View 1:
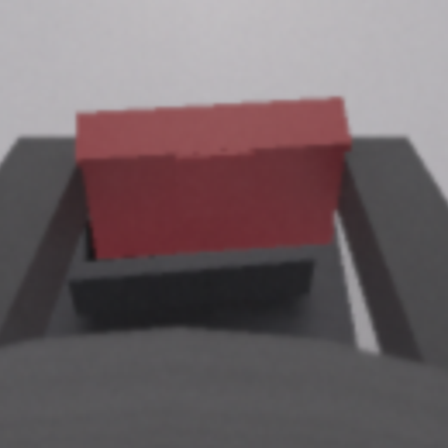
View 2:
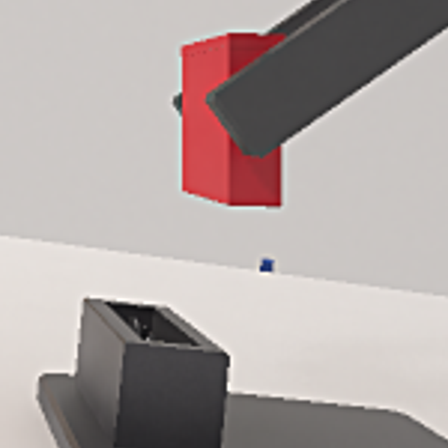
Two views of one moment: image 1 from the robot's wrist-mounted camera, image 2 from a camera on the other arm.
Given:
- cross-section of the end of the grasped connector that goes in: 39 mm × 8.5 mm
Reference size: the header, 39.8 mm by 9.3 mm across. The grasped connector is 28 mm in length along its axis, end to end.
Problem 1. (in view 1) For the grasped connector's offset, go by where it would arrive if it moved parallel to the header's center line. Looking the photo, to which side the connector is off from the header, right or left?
Right

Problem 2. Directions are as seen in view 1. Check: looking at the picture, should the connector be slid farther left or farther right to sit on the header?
Farther left

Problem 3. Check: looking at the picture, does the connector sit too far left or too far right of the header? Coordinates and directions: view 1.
Too far right

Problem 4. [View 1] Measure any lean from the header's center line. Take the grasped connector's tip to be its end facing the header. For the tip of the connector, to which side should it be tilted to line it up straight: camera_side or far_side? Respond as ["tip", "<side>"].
["tip", "far_side"]

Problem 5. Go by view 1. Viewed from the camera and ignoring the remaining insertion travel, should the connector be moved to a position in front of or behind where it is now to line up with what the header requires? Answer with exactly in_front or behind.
behind

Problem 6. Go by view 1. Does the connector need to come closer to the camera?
No.

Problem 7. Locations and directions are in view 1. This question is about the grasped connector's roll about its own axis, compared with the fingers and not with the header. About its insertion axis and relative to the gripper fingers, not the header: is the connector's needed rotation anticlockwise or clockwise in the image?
clockwise

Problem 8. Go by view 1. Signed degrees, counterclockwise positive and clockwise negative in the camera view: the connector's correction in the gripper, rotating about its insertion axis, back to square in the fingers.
-5°

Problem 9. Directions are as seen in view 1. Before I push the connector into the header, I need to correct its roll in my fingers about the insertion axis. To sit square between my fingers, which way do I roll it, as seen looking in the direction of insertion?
Clockwise
